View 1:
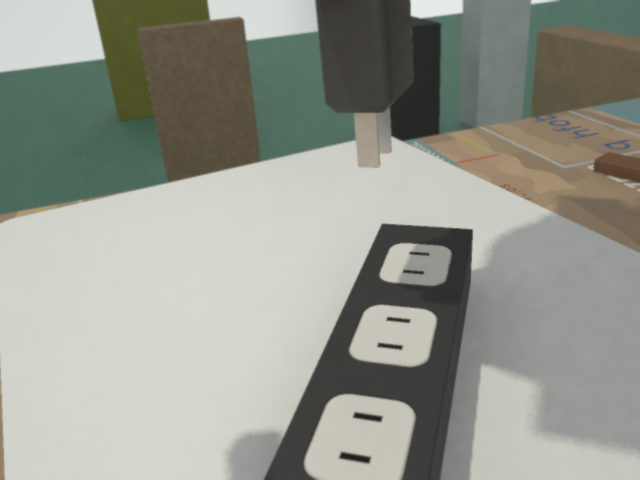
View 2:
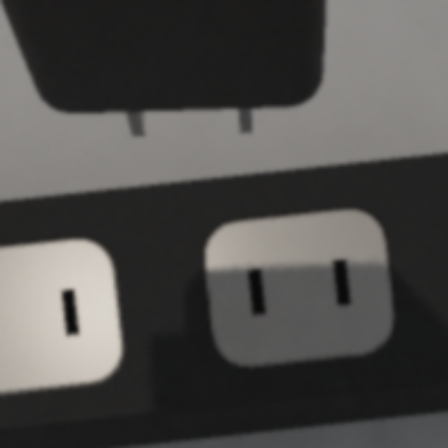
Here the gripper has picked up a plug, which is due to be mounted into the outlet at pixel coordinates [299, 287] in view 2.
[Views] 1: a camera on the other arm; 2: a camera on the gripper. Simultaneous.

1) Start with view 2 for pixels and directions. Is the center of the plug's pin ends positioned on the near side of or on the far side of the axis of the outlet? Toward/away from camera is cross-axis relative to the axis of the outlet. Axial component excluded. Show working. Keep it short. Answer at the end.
View 2: tip at [191, 110], outlet at [299, 287]
View 1: tip at [375, 159], outlet at [416, 262]
Let g be the gap along the axis, d the offset away from view 2's camera, and s the offset to the right in view 2
s ≈ -11.0 mm
In view 2 it looks 20.4 mm out along the axis: 0.28 g + 0.96 d + 0.09 s = 20.4
In view 1 it looks 30.3 mm out along the axis: 0.87 g + 0.07 d + 0.49 s = 30.3
Solving: g = 40.2 mm, d = 10.6 mm
Final answer: Far side
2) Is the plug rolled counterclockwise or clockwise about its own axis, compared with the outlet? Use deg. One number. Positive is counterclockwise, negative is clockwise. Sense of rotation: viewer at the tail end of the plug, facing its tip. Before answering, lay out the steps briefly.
Across its tip, its midline runs from [131, 112] to [251, 108]
Matched to the outlet, that would run from [132, 116] to [251, 104]
So it's rolled about 4° clockwise
Final answer: -4
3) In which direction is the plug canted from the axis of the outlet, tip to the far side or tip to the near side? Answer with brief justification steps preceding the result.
Tip at [191, 110]
20 mm back along its center line: [177, 20]
If it were straight, that would be at [174, 27]
The difference has a component of 6.9 px to the far side
At about 9.67 px/mm, that's 6.9 / 9.67 = 0.7 mm
Its tail end leans asin(0.7 / 20) = 2° that way, so its tip points to the near side
Final answer: Near side
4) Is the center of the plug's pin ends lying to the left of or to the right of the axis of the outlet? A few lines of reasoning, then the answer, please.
Tip at [191, 110], outlet at [299, 287]
Gap along the axis ≈ 40.3 mm
Pushed straight in, it lands at [216, 225]
Its miss has a component of 74.5 px left
Scale that way ≈ 6.75 px/mm
Offset = 74.5 / 6.75 = 11.0 mm
Final answer: Left
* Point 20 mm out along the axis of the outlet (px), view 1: [416, 208]
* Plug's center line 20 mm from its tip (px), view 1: [371, 92]
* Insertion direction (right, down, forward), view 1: [0.07, 0.89, 0.46]
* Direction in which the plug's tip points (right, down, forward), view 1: [0.10, 0.90, 0.43]
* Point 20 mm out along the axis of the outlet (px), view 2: [297, 243]
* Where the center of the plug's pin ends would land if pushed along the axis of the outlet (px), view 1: [379, 276]
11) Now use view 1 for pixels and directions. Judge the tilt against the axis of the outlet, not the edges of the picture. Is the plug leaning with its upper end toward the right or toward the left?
Its upper end is leaning toward the left.
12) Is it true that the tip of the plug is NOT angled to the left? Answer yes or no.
yes
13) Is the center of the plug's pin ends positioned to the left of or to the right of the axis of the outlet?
Left
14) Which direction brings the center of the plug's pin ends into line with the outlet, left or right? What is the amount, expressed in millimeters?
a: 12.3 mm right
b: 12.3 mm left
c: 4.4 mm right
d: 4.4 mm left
a
